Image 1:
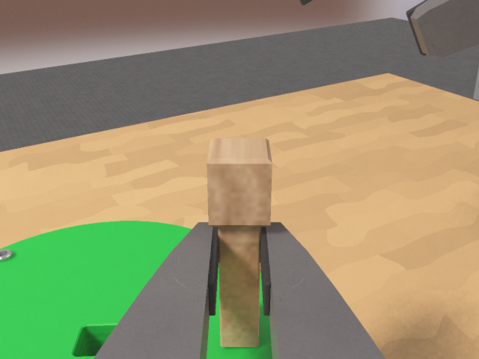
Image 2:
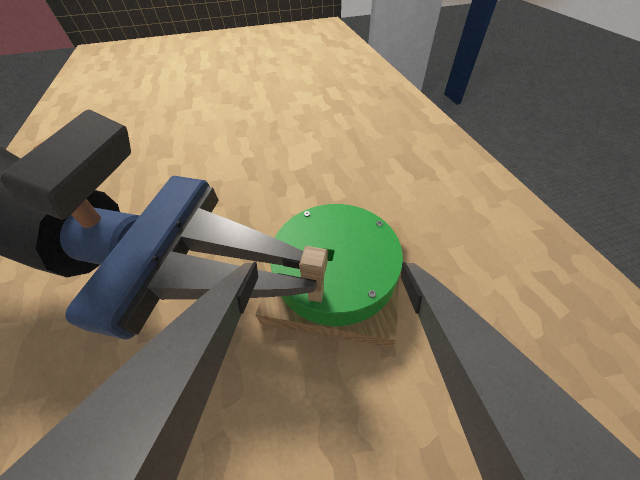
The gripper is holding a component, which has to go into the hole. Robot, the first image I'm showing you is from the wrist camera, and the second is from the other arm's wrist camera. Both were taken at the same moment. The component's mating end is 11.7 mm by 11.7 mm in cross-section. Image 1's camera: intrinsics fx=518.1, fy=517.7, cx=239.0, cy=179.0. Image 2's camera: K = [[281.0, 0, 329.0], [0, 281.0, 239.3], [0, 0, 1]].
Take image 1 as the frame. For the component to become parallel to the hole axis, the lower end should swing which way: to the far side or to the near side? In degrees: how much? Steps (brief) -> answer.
Lower end at (239, 334)
50 mm back along its center line: (239, 193)
If it were straight, that would be at (234, 195)
The difference has a component of 1.8 px to the far side
At about 1.84 px/mm, that's 1.8 / 1.84 = 1.0 mm
Its top leans asin(1.0 / 50) = 1° that way, so its lower end points to the near side
Answer: 1° to the far side

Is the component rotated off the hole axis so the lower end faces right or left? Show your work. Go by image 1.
Lower end at (239, 334)
50 mm back along its center line: (239, 193)
If it were straight, that would be at (234, 195)
The difference has a component of 6.2 px right
At about 3.62 px/mm, that's 6.2 / 3.62 = 1.7 mm
Its top leans asin(1.7 / 50) = 2° that way, so its lower end points left
Answer: Left

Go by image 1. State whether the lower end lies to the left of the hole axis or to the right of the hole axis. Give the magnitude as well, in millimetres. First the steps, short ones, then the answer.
Lower end at (239, 334), hole at (98, 339)
Gap along the axis ≈ 0.4 mm
Pushed straight in, it lands at (239, 335)
Its miss has a component of 140.6 px right
Scale that way ≈ 3.21 px/mm
Offset = 140.6 / 3.21 = 43.8 mm
Answer: 43.8 mm right
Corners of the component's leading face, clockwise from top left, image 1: (222, 323), (256, 323), (257, 346), (221, 346)
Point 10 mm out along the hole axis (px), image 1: (93, 314)
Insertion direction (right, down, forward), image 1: [0.03, 0.89, 0.45]
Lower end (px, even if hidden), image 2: (316, 295)
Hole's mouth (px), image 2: (326, 254)
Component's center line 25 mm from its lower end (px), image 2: (315, 282)
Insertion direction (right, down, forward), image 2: [0.01, 0.62, 0.79]
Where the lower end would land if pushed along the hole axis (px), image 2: (316, 295)

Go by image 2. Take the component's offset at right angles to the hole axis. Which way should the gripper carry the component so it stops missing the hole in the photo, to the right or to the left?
It should carry it to the right.
